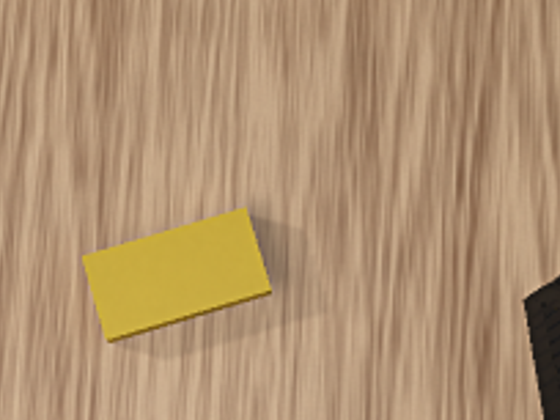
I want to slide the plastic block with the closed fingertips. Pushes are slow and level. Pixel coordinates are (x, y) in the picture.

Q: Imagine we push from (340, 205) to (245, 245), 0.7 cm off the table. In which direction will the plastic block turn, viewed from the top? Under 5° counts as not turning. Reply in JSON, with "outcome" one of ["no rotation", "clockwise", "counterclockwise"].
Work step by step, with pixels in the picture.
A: In the picture, it goes mostly left.
The center of mass is at (177, 275).
The push's line passes through the center of mass.
Pushing left, through the center of mass, slides it with almost no turn.
Answer: {"outcome": "no rotation"}
